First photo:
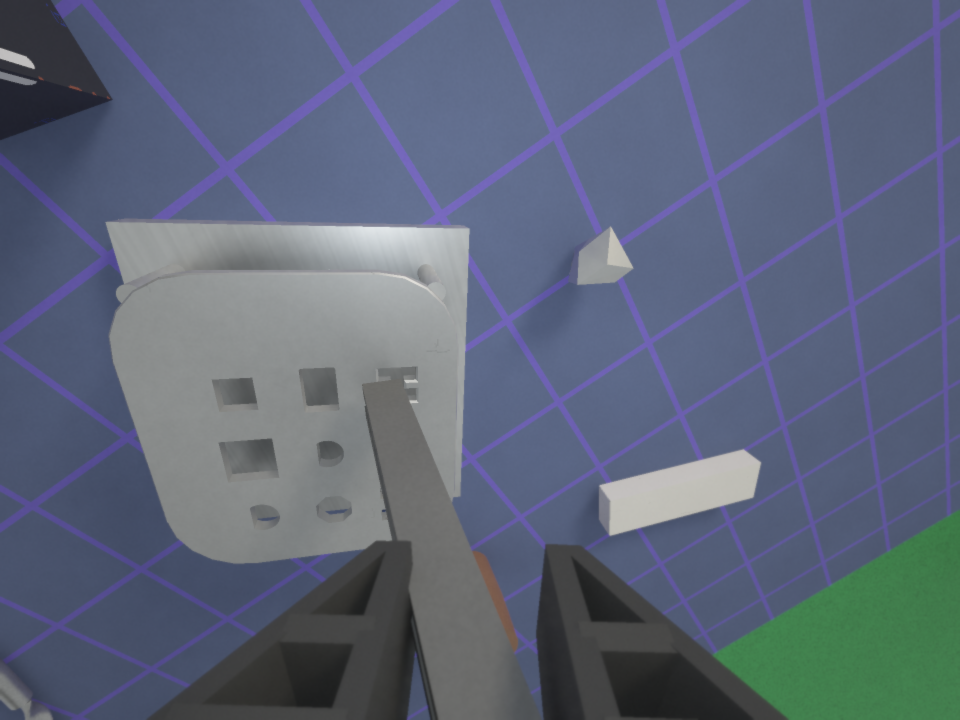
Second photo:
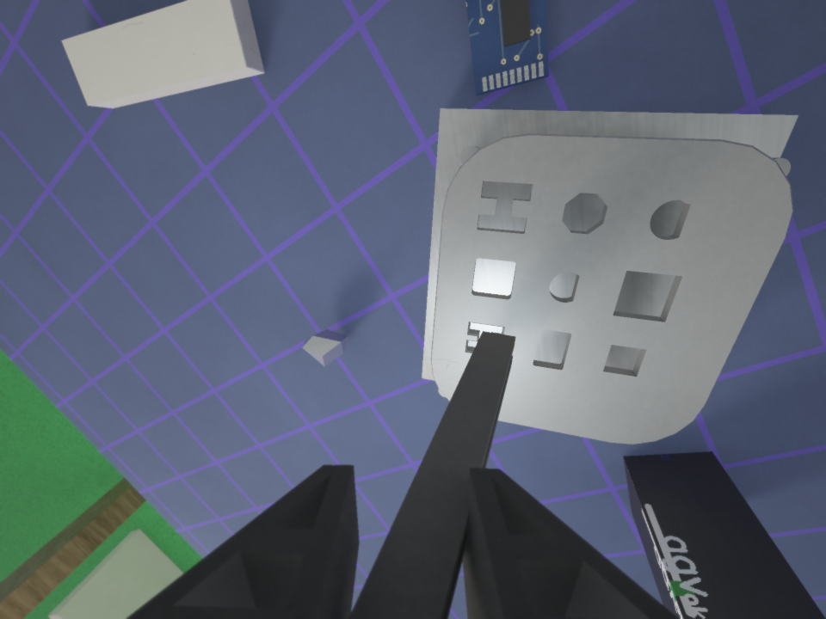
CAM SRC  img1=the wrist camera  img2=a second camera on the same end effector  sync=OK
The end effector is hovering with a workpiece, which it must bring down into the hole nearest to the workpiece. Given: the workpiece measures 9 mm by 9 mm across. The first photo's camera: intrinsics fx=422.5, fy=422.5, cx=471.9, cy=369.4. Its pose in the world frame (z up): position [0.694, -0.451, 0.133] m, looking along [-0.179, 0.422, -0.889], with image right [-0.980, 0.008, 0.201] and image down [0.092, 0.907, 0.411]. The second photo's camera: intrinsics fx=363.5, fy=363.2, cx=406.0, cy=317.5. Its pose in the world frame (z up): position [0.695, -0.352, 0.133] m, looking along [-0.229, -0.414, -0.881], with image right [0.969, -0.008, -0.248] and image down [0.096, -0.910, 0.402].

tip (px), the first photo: (382, 397)
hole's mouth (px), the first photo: (397, 386)
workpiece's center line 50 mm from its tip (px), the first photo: (432, 560)
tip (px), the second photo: (497, 347)
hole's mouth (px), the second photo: (484, 339)
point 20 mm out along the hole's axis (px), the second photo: (479, 376)
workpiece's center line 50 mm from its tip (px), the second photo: (450, 482)
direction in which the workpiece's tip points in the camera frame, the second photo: [0.37, -0.38, 0.85]
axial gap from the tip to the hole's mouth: 4.6 mm
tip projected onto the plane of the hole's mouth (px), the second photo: (497, 340)
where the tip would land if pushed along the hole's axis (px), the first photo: (382, 388)
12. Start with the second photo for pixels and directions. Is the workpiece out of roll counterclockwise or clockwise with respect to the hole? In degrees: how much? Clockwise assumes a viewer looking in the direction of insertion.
counterclockwise, 2 degrees
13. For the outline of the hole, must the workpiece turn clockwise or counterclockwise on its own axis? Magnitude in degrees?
clockwise, 2 degrees
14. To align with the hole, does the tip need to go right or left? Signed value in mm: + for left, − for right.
3.8
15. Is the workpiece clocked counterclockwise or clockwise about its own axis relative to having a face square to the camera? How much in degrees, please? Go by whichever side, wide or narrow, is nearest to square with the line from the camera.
counterclockwise, 10 degrees
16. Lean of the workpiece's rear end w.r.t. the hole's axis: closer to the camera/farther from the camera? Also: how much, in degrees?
closer, 1 degree
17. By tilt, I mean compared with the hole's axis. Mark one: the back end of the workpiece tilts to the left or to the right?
left
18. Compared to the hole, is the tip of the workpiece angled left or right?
Right.
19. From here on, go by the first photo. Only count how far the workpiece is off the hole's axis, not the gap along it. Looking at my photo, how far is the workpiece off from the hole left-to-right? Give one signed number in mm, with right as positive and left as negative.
-3.8 mm
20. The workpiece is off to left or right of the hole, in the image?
Left
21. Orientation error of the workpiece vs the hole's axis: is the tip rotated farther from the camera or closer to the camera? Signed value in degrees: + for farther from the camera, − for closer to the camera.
0
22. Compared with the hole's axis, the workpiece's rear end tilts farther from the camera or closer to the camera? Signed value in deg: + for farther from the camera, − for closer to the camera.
0
